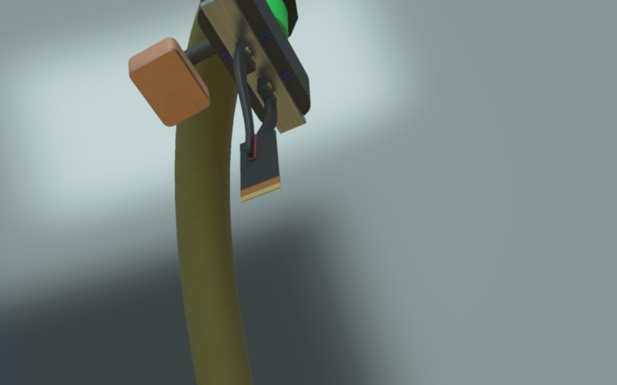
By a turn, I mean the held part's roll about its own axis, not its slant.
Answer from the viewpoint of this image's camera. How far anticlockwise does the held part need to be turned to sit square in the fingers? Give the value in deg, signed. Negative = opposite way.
+3
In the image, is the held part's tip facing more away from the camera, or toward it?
toward
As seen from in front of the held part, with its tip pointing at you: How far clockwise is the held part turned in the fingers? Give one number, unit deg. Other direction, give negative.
+3
